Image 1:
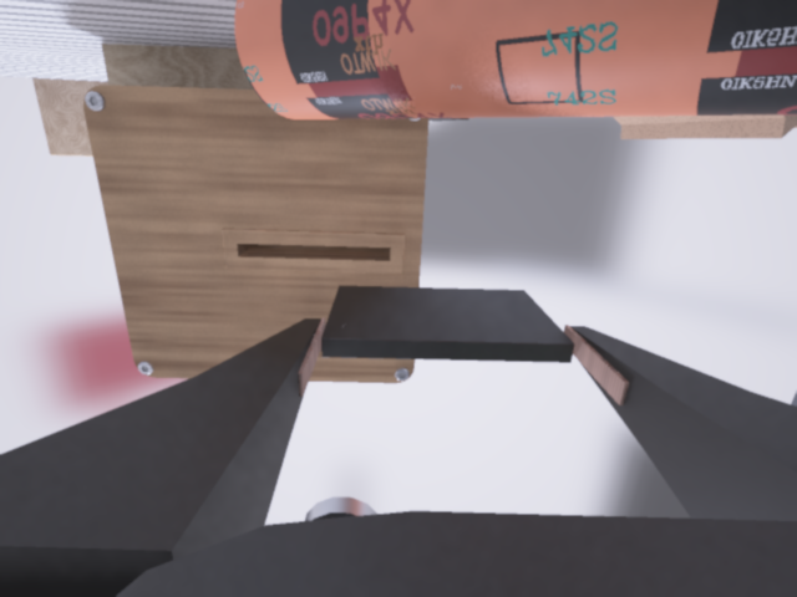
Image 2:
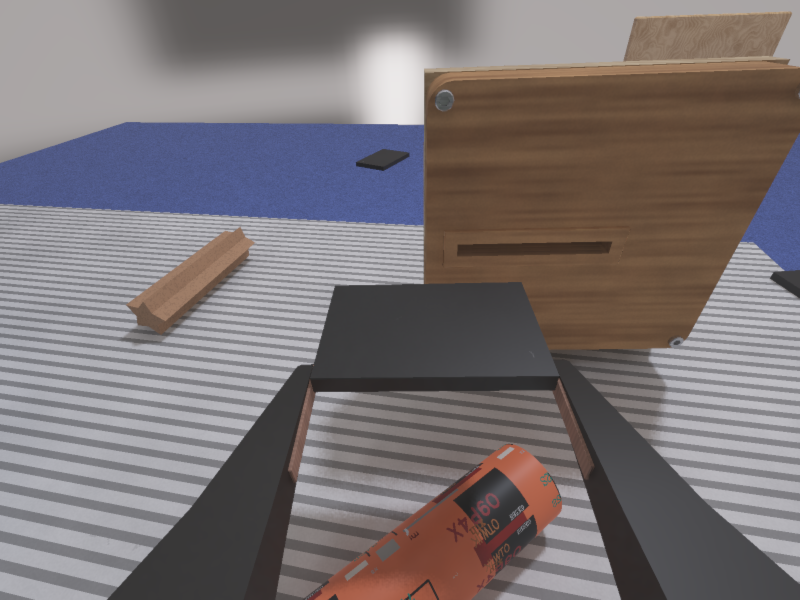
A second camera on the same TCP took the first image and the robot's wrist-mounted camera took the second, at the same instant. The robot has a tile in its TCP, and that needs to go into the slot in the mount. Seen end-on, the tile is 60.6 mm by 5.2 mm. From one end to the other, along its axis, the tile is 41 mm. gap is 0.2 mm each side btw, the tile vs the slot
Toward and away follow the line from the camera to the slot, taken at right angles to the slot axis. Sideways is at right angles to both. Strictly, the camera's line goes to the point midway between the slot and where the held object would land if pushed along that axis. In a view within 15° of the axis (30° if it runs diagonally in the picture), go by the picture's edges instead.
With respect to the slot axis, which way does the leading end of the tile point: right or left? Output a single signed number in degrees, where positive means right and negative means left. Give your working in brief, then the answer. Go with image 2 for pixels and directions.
Leading end at (427, 289)
30 mm back along its center line: (431, 354)
If it were straight, that would be at (431, 354)
The difference has a component of 0.0 px left
At about 3.66 px/mm, that's 0.0 / 3.66 = 0.0 mm
Its back end leans asin(0.0 / 30) = 0° that way
Answer: 0
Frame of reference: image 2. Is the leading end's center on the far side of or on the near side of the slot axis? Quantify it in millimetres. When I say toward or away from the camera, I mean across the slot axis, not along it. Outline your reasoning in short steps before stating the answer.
Image 2: leading end at (427, 289), slot at (533, 249)
Image 1: leading end at (431, 294), slot at (314, 252)
Let g be the gap along the axis, d the offset away from image 2's camera, and s the offset to the right in image 2
s ≈ -40.0 mm
In image 2 it looks -3.4 mm out along the axis: 0.56 g + 0.81 d + 0.18 s = -3.4
In image 1 it looks -9.9 mm out along the axis: 0.29 g - 0.58 d + 0.76 s = -9.9
Solving: g = 33.6 mm, d = -18.5 mm
Answer: 18.5 mm to the near side
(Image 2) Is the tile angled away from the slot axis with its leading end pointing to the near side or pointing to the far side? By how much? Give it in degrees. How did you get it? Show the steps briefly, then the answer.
If it were straight, the tile would be seen about 35° from end-on
It's seen about 35° from end-on
Its back end leans 35 - 35 = 0°
Answer: 0°
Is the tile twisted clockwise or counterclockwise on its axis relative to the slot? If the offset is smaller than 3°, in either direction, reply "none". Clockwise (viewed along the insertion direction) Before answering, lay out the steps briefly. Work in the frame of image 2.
Across its leading end, its midline runs from (336, 291) to (520, 288)
Matched to the slot, that would run from (336, 291) to (520, 288)
So it's rolled about 0°
Answer: none
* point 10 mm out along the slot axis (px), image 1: (309, 258)
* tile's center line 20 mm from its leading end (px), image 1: (438, 318)
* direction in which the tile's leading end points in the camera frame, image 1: [0.00, -0.35, 0.94]
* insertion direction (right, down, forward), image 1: [0.00, -0.35, 0.94]
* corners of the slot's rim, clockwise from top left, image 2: (457, 244), (612, 241), (608, 253), (456, 256)
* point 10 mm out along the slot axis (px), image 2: (540, 262)
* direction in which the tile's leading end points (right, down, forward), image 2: [0.02, -0.60, 0.80]
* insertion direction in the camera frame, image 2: [0.02, -0.60, 0.80]
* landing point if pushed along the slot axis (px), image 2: (424, 240)
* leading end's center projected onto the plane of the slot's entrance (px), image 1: (423, 267)
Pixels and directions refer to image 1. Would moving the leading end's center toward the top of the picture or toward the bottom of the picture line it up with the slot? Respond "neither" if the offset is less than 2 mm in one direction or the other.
up
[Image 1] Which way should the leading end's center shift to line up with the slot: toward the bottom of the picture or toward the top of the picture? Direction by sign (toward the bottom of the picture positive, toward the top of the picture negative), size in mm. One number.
-6.0
